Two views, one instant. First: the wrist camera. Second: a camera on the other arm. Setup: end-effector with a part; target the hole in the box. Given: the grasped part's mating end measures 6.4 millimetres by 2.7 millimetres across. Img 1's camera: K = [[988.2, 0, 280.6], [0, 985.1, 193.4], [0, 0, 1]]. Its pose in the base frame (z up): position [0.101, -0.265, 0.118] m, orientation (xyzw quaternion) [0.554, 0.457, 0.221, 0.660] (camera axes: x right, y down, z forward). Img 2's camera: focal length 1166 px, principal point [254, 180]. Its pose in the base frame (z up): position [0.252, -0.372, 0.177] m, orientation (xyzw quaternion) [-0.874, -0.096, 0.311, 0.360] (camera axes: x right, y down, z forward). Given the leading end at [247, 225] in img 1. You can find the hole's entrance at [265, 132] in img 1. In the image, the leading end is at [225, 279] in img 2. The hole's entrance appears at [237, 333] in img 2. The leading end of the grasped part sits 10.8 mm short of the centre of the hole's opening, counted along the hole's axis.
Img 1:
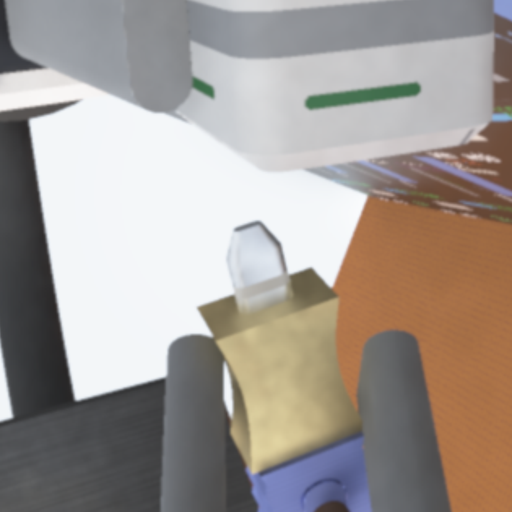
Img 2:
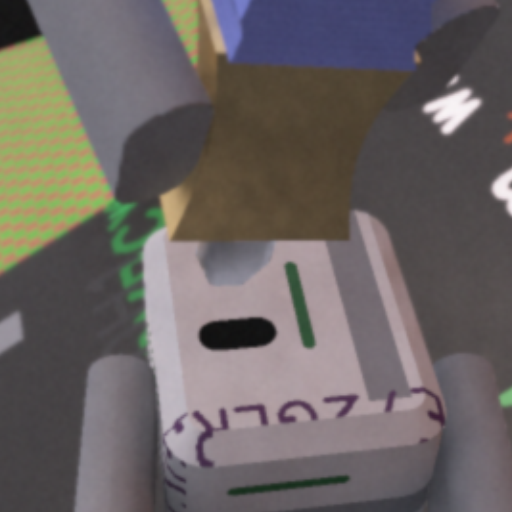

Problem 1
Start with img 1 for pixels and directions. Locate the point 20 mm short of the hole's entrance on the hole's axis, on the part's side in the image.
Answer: [275, 311]
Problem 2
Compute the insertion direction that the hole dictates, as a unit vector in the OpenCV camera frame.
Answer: [-0.05, -0.95, -0.29]
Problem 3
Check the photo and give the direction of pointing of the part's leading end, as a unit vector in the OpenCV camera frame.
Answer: [-0.20, -0.90, -0.38]
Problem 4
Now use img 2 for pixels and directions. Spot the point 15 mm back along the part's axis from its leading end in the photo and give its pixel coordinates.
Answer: [265, 149]
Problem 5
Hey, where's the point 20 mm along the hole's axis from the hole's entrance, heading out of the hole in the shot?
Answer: [242, 173]
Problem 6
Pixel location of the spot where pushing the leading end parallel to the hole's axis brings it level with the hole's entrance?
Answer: [224, 360]
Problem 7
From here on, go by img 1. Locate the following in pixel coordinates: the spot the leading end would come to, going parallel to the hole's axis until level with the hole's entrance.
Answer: [241, 128]
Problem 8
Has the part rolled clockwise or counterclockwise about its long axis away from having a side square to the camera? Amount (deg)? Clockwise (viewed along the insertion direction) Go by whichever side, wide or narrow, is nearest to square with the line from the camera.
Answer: 11 deg clockwise
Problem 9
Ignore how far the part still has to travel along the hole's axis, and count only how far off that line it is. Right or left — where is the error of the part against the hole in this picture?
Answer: Left
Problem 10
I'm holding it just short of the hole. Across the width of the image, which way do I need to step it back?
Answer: To the right.
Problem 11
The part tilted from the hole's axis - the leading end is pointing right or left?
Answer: Left
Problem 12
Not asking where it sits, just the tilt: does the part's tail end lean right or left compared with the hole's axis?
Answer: Right
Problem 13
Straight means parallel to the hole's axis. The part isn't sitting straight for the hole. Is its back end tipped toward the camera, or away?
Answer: Away
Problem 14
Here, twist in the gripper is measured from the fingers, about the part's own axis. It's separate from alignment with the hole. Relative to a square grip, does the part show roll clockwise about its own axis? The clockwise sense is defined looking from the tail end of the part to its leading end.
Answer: Yes
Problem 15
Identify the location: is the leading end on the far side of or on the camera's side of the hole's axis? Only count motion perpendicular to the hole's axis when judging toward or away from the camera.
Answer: Far side
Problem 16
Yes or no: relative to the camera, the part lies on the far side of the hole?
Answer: Yes
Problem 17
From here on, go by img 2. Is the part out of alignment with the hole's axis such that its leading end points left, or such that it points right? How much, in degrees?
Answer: 11 deg left
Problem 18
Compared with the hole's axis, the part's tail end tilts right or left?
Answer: Right
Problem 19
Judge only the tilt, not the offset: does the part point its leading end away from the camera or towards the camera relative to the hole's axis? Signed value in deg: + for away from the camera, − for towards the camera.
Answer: 1
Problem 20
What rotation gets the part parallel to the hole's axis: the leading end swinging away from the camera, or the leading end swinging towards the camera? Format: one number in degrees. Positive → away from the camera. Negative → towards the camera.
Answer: -1
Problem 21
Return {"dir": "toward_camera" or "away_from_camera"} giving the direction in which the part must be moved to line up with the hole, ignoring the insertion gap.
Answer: {"dir": "away_from_camera"}
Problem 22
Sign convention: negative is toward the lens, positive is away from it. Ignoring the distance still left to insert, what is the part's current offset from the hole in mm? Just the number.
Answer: -3.2
